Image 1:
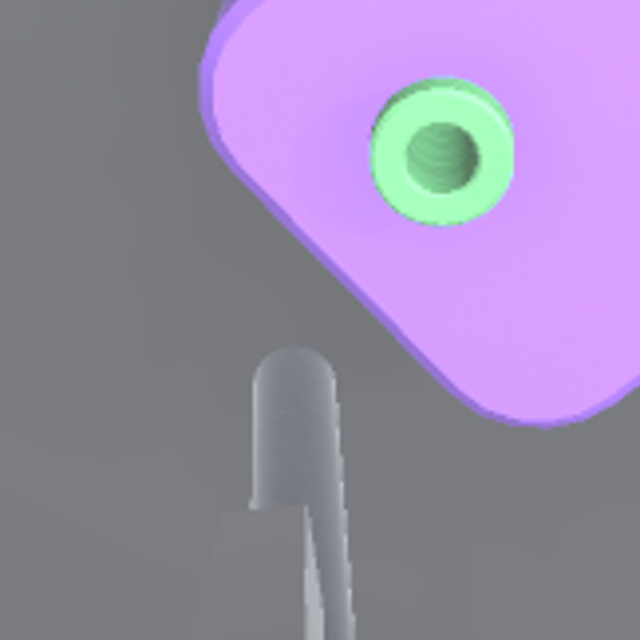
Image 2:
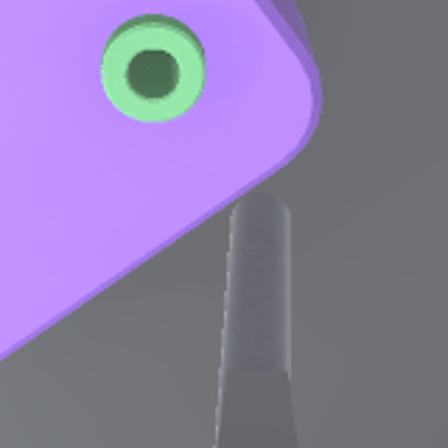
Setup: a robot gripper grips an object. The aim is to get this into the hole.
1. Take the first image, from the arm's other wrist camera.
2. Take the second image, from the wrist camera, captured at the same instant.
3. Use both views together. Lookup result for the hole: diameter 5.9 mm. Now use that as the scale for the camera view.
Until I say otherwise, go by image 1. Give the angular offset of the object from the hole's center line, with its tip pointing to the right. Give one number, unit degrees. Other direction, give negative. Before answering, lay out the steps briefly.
Tip at (294, 384)
10 mm back along its center line: (296, 445)
If it were straight, that would be at (282, 454)
The difference has a component of 12.8 px to the right
At about 16.27 px/mm, that's 12.8 / 16.27 = 0.8 mm
Its rear end leans asin(0.8 / 10) = 5° that way, so its tip points to the left
Answer: -5
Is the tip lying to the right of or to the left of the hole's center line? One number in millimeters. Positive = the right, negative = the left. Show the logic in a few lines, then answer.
Tip at (294, 384), hole at (441, 160)
Gap along the axis ≈ 39.3 mm
Pushed straight in, it lands at (329, 177)
Its miss has a component of 109.0 px to the left
Scale that way ≈ 12.35 px/mm
Offset = 109.0 / 12.35 = 8.8 mm
Answer: -8.8
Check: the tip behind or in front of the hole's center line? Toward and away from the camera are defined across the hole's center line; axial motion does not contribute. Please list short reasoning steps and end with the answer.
Image 1: tip at (294, 384), hole at (441, 160)
Image 2: tip at (261, 218), hole at (154, 74)
Let g be the gap along the axis, d the offset away from image 1's camera, and s the offset to the right in image 1
s ≈ -8.8 mm
In image 1 it looks 14.9 mm out along the axis: 0.34 g + 0.94 d + 0.07 s = 14.9
In image 2 it looks 13.2 mm out along the axis: 0.35 g - 0.92 d - 0.21 s = 13.2
Solving: g = 38.9 mm, d = 2.4 mm
Answer: behind
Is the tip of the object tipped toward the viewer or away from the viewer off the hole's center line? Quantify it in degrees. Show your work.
If it were straight, the object would be seen about 26° from end-on
It's seen about 22° from end-on
Its rear end leans 26 - 22 = 4° toward the viewer, so its tip points away from the viewer
Answer: away, 4 degrees
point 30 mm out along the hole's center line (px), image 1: (435, 308)
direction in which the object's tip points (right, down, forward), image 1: [-0.01, -0.39, 0.92]
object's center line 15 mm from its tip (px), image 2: (257, 304)
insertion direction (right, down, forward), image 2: [-0.07, -0.48, 0.88]
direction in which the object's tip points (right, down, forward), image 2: [0.02, -0.52, 0.86]
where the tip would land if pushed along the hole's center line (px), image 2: (235, 68)
